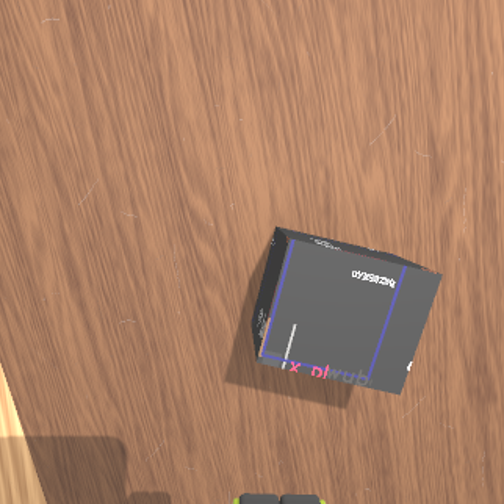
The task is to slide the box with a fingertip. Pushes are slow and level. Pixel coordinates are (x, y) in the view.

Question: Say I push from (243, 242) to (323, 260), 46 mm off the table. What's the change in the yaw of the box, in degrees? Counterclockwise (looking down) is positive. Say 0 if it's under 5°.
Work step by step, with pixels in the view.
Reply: In the view, it goes mostly right.
The center of mass is at (331, 302). Projected to the push's height, it's at (336, 307).
The push's line passes above the center of mass.
Pushing right, above the center of mass, turns it clockwise.
Answer: -23
